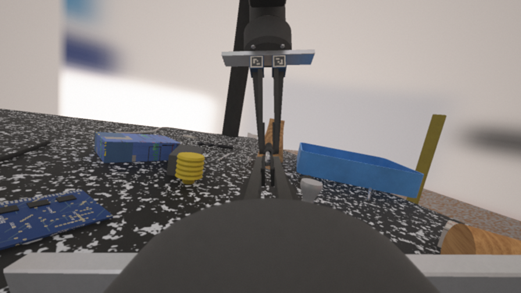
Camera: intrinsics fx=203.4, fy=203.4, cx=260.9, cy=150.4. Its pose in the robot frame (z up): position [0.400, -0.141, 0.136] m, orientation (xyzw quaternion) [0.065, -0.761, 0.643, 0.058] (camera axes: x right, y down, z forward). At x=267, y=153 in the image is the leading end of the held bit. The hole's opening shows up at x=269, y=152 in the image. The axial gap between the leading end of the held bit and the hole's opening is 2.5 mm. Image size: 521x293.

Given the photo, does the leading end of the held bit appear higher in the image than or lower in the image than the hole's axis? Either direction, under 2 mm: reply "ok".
ok
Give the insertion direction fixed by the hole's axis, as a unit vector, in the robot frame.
[0.00, -1.00, 0.03]
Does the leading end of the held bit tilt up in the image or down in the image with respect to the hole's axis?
Down
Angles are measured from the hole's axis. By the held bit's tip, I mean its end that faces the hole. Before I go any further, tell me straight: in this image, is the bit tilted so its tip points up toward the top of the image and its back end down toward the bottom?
No
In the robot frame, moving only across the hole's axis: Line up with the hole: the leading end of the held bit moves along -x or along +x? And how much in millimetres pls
1 mm -x
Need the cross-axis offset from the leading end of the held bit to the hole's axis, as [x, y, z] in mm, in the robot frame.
[-1.3, 0.0, 0.4]
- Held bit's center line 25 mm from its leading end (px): x=267, y=156
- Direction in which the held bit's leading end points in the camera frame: [0.03, -0.11, 0.99]
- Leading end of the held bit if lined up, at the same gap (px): x=269, y=153
